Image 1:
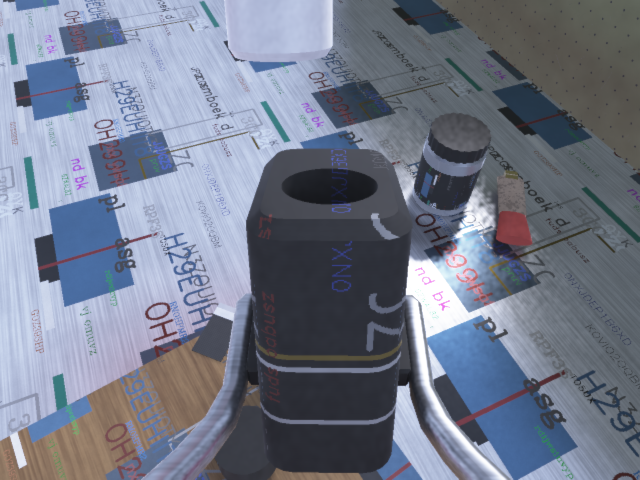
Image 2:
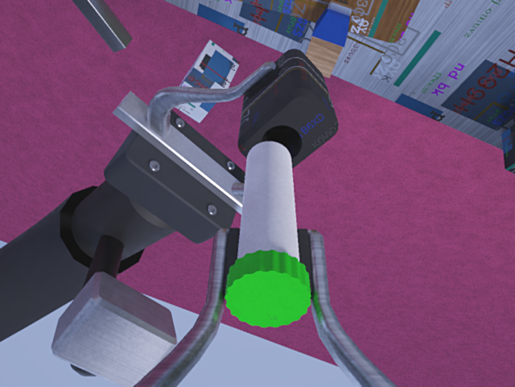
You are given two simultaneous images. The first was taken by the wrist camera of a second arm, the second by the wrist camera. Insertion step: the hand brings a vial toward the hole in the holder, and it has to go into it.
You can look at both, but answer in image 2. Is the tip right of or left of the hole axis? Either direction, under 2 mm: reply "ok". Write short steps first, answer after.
Tip at [268, 159], hole at [281, 144]
Gap along the axis ≈ 17.3 mm
Pushed straight in, it lands at [268, 131]
Its miss has a component of 12.3 px left
Scale that way ≈ 3.07 px/mm
Offset = 12.3 / 3.07 = 4.0 mm
Answer: left
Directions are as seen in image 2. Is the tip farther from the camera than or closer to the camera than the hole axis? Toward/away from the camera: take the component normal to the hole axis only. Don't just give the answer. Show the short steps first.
Image 2: tip at [268, 159], hole at [281, 144]
Image 1: tip at [281, 54], hole at [329, 184]
Let g be the gap along the axis, d the offset away from image 2's camera, and s the offset to the right in image 2
s ≈ -4.0 mm
In image 2 it looks 4.1 mm out along the axis: 0.48 g + 0.88 d + 0.03 s = 4.1
In image 1 it looks 16.1 mm out along the axis: 0.93 g - 0.25 d + 0.28 s = 16.1
Solving: g = 17.3 mm, d = -4.6 mm
Answer: closer
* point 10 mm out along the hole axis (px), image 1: [329, 113]
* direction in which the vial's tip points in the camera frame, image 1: [0.01, 0.88, 0.47]
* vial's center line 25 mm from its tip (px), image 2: [268, 213]
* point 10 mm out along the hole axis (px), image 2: [282, 159]
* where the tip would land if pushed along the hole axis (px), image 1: [286, 184]
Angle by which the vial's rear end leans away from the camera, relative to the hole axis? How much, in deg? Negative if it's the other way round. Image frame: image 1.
0
